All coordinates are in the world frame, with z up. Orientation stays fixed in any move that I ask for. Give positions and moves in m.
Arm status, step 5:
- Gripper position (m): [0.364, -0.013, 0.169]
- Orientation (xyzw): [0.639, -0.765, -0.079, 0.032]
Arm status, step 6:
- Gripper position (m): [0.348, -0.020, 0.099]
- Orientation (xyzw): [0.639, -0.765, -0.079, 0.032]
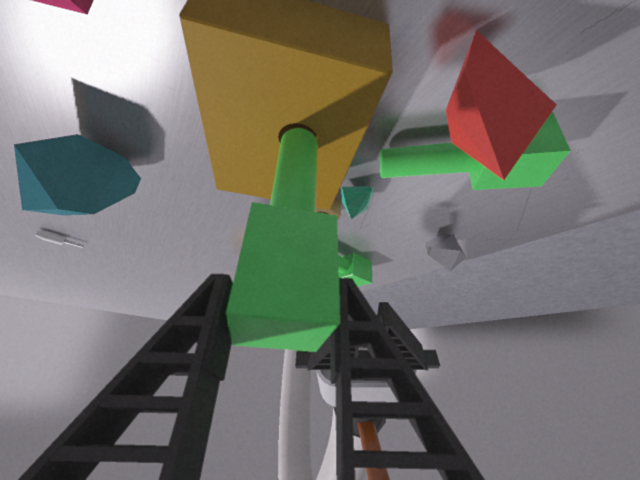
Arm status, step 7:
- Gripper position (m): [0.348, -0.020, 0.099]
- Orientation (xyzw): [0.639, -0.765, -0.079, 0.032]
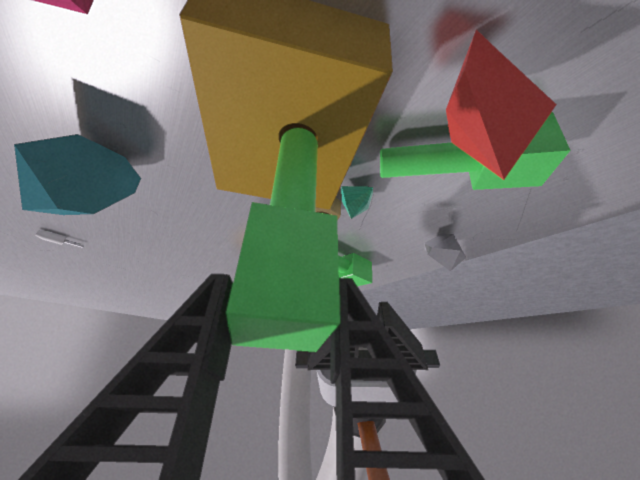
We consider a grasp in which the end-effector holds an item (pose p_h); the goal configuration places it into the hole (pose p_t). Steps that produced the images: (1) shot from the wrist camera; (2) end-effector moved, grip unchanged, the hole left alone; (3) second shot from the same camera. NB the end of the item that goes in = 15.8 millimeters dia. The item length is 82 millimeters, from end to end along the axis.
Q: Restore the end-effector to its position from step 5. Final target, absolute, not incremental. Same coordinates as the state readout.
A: [0.364, -0.013, 0.169]
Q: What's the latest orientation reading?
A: [0.639, -0.765, -0.079, 0.032]
